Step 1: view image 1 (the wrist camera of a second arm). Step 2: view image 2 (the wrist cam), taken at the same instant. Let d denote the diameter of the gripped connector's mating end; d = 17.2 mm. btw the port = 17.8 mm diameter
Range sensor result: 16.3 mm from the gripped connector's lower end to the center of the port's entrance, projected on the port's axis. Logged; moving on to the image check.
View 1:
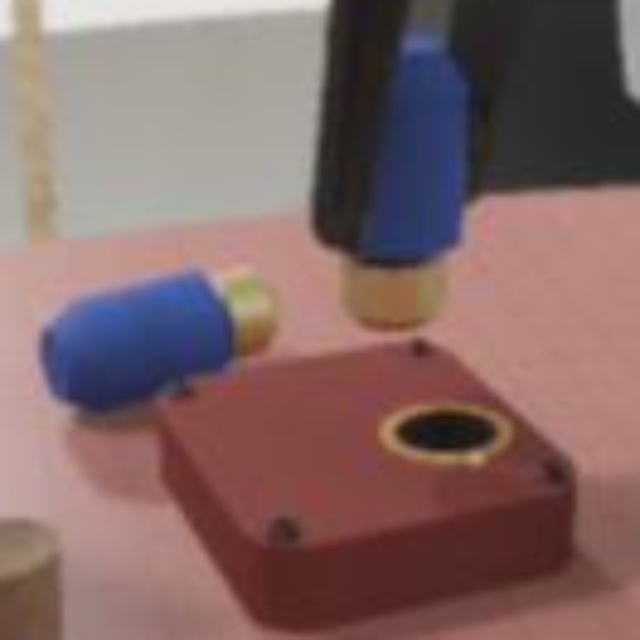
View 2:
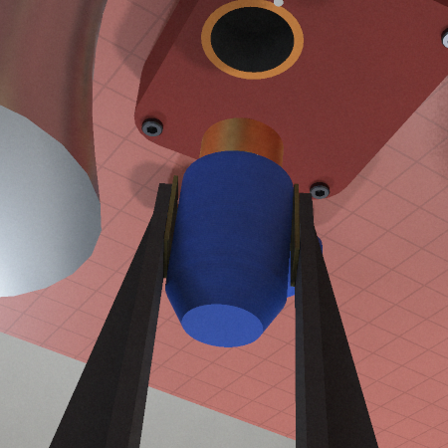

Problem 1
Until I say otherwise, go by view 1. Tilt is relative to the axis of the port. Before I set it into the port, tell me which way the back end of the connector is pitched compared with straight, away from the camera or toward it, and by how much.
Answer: Away from the camera by 3°
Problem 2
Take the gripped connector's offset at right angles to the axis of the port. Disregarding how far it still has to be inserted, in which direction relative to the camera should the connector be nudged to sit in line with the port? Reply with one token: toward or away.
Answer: toward
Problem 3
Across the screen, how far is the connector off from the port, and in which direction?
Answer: 9.1 mm to the left
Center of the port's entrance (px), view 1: (446,431)
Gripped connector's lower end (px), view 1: (393,320)
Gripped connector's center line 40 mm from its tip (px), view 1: (395,84)
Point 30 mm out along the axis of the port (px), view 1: (449,261)
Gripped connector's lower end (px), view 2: (243,137)
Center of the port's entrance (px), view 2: (252,40)
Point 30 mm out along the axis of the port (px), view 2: (246,141)
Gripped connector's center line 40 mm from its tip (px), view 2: (225,296)
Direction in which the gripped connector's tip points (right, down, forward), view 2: [0.07, -0.78, 0.63]
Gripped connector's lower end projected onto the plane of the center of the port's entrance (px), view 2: (246,85)
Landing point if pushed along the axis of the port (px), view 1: (392,408)
